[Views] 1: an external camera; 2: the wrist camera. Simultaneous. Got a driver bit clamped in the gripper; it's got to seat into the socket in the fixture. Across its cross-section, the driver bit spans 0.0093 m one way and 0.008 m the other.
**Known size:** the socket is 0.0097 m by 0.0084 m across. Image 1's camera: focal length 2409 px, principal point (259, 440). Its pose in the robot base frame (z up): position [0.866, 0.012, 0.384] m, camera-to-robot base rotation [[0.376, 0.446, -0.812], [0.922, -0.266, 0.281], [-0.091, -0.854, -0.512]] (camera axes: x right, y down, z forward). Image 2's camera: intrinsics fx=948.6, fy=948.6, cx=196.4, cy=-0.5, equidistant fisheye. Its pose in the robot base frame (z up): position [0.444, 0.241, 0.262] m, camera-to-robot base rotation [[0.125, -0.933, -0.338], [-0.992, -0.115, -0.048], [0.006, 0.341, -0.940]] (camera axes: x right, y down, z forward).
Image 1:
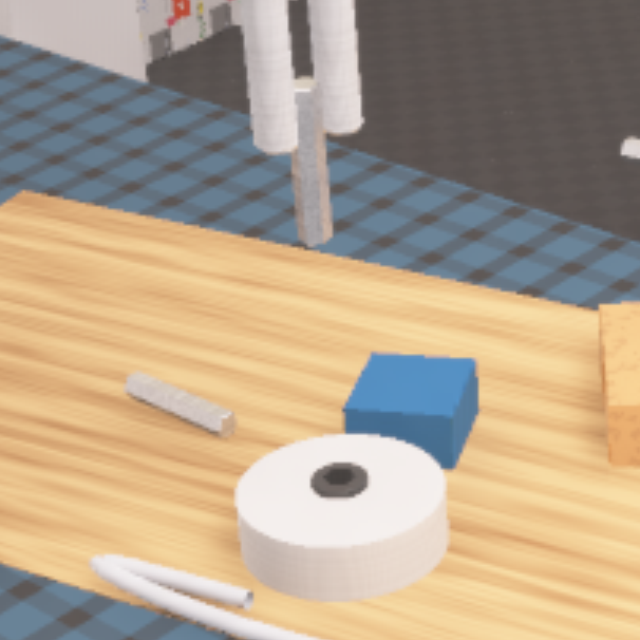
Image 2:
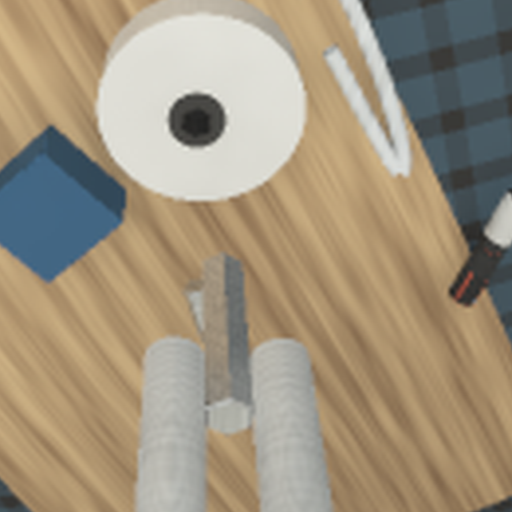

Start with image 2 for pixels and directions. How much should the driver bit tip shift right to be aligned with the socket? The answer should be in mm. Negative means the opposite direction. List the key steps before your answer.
Tip at (222, 268), socket at (197, 122)
Gap along the axis ≈ 79.9 mm
Pushed straight in, it lands at (213, 100)
Its miss has a component of 17.5 px right
Scale that way ≈ 3.53 px/mm
Offset = 17.5 / 3.53 = 5.0 mm
So: -5.0
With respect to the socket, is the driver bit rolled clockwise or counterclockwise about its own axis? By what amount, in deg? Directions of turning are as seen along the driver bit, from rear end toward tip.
Can't tell exactly from this view: somewhere between 24° clockwise and 9° counterclockwise. A closer look or another angle would help.
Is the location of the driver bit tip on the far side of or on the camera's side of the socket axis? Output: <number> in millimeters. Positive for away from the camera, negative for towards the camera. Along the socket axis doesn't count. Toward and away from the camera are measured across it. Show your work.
Image 2: tip at (222, 268), socket at (197, 122)
Image 1: tip at (315, 238), socket at (339, 476)
Let g be the gap along the axis, d the offset away from image 2's camera, and s the offset to the right in image 2
s ≈ 4.9 mm
In image 2 it looks 30.6 mm out along the axis: 0.46 g + 0.89 d - 0.02 s = 30.6
In image 1 it looks 63.5 mm out along the axis: 0.85 g + 0.46 d - 0.26 s = 63.5
Solving: g = 79.9 mm, d = -6.8 mm
So: -6.8
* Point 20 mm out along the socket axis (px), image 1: (334, 416)
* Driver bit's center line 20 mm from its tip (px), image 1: (309, 170)
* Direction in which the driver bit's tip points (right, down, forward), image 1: [0.09, 0.85, 0.51]
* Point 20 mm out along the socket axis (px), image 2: (197, 157)
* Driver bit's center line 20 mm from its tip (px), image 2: (225, 329)
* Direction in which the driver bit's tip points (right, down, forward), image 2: [0.00, -0.34, 0.94]
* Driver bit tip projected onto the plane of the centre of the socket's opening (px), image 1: (337, 492)
